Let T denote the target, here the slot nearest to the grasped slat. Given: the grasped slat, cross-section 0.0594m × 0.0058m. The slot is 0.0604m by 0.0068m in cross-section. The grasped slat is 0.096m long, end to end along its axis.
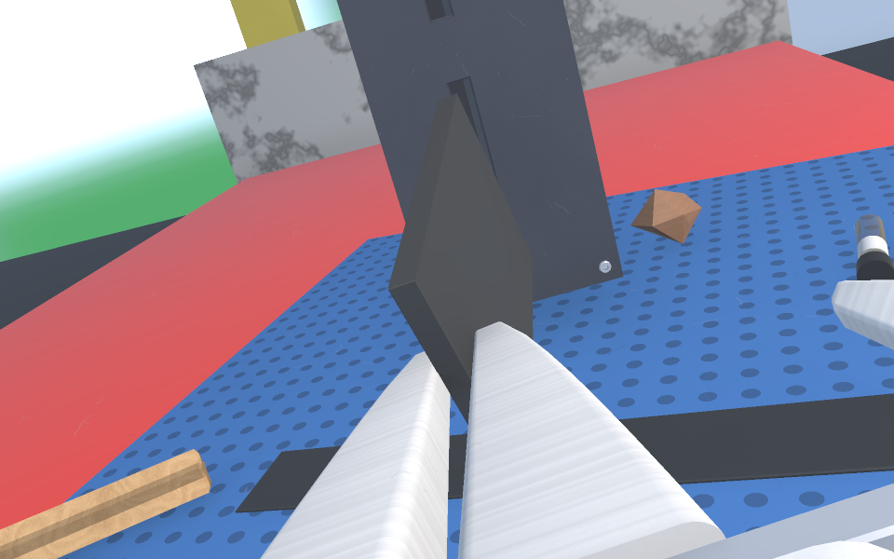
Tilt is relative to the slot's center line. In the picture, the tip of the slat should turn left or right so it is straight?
left
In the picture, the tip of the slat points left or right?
right
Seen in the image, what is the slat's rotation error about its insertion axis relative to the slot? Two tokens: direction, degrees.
anticlockwise 9
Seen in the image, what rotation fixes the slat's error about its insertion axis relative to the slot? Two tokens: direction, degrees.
clockwise 9
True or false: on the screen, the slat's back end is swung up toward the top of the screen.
False
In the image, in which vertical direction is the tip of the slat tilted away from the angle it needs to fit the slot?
Up
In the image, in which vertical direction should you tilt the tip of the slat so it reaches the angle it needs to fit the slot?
Down
